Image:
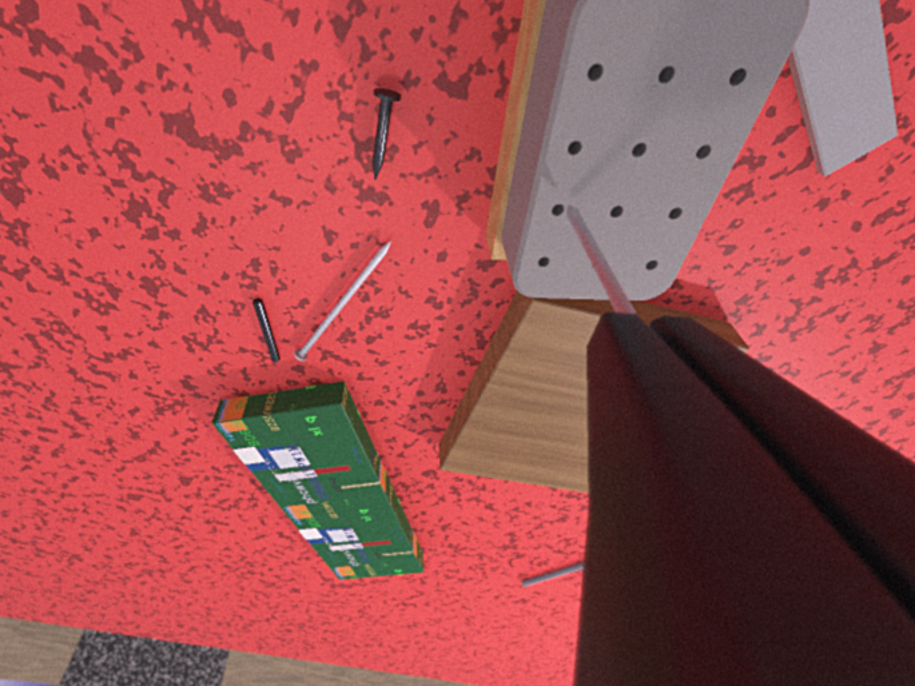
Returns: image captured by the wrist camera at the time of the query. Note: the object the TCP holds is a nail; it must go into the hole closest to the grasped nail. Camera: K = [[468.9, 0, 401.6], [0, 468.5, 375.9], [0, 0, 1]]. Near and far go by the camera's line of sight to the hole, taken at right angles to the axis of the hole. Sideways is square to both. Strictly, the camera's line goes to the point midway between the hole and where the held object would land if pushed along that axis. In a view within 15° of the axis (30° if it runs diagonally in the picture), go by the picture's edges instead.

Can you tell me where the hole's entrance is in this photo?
(557, 210)

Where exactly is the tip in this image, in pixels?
(568, 205)

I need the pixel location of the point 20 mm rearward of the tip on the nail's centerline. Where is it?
(589, 243)

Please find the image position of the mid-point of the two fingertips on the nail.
(637, 331)

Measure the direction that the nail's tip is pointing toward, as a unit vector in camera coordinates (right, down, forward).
[0.01, -0.70, 0.71]

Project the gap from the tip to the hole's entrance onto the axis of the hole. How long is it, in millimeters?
2.6 mm

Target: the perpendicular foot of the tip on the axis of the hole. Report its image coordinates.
(560, 214)

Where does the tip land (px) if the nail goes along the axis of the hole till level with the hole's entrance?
(565, 200)

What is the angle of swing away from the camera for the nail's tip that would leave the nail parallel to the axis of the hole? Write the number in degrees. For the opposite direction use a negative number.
0

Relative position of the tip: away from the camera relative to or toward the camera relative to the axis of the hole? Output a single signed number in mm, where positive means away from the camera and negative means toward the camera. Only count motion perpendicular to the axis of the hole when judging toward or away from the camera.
-1.1
